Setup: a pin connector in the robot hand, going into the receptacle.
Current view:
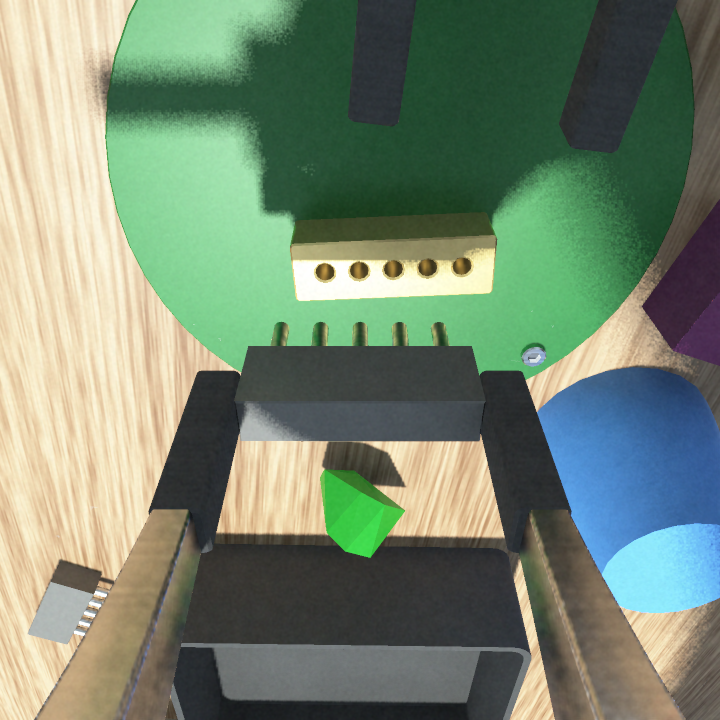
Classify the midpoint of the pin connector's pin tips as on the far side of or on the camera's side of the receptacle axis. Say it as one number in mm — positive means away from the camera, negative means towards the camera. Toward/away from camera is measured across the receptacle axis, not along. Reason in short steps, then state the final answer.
Leading end at x=360, y=328, receptacle at x=393, y=270
Gap along the axis ≈ 22.8 mm
Pushed straight in, it lands at x=360, y=274
Its miss has a component of 3.1 px away from the camera
Scale that way ≈ 3.81 px/mm
Offset = 3.1 / 3.81 = 0.8 mm
Answer: +0.8

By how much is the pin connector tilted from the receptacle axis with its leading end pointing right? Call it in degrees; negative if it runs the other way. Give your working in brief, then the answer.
Leading end at x=360, y=328
20 mm back along its center line: x=360, y=389
If it were straight, that would be at x=360, y=389
The difference has a component of 0.1 px left
At about 5.61 px/mm, that's 0.1 / 5.61 = 0.0 mm
Its rear end leans asin(0.0 / 20) = 0° that way
Answer: 0

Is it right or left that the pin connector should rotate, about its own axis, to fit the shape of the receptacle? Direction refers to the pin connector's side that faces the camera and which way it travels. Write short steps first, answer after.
Across its leading end, its midline runs from x=274, y=328 to x=445, y=328
Matched to the receptacle, that would run from x=274, y=331 to x=445, y=325
So it's rolled about 3° right
Answer: Left

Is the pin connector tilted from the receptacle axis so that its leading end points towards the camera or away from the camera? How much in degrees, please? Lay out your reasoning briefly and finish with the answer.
Leading end at x=360, y=328
20 mm back along its center line: x=360, y=389
If it were straight, that would be at x=360, y=389
The difference has a component of 0.1 px towards the camera
At about 4.37 px/mm, that's 0.1 / 4.37 = 0.0 mm
Its rear end leans asin(0.0 / 20) = 0° that way
Answer: 0°

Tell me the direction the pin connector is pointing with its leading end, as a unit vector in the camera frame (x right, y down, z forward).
[0.00, -0.59, 0.81]

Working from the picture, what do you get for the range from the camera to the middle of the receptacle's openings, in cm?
14.5 cm
